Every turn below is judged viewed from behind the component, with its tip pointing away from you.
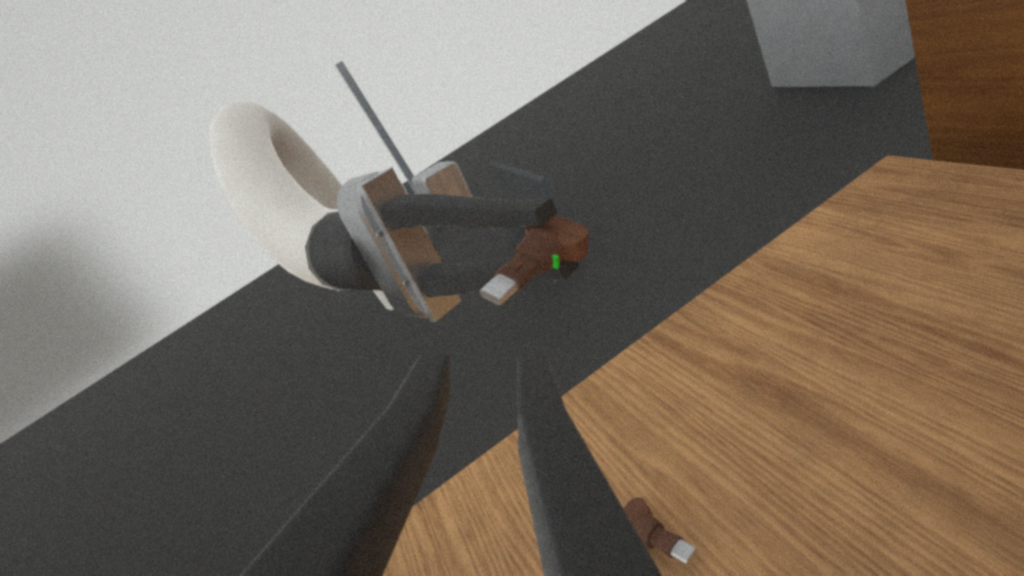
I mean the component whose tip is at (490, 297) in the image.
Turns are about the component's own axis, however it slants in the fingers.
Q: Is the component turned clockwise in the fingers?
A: no
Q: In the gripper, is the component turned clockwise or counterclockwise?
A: counterclockwise
